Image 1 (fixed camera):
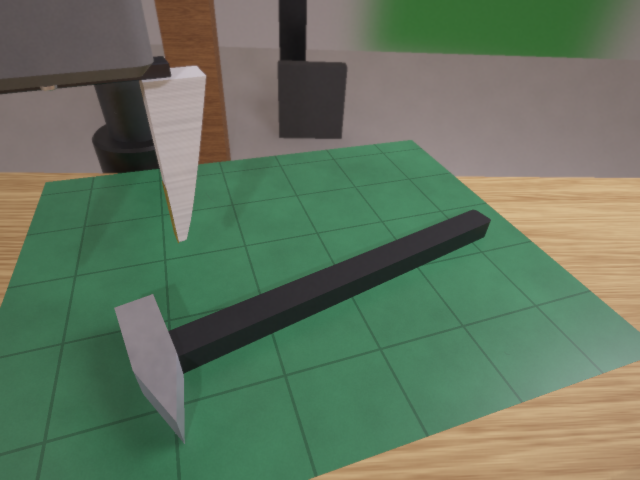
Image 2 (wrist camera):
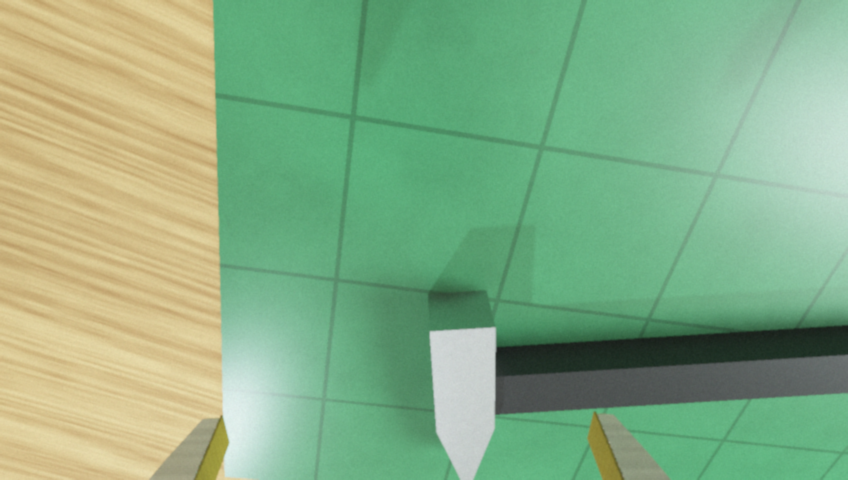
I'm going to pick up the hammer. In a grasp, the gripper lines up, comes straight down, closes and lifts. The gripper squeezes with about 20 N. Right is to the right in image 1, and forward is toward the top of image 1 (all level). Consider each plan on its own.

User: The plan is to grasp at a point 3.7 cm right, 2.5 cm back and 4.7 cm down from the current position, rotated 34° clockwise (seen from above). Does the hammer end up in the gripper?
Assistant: Yes

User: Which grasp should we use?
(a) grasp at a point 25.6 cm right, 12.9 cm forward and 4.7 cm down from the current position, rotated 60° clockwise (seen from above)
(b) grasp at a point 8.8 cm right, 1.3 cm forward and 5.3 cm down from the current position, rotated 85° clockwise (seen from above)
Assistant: (b)

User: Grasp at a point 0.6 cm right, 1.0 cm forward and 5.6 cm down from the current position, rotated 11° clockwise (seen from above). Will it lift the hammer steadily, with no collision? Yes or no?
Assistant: No

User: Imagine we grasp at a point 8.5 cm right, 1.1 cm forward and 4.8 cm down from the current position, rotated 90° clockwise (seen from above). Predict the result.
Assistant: It's held firmly, and lifts cleanly.

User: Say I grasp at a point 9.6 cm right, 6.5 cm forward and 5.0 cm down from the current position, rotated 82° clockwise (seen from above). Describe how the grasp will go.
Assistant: A finger hits the hammer on the way in.

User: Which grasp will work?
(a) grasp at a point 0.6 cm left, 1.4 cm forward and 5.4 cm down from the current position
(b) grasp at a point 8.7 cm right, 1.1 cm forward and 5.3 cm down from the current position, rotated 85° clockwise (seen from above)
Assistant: (b)
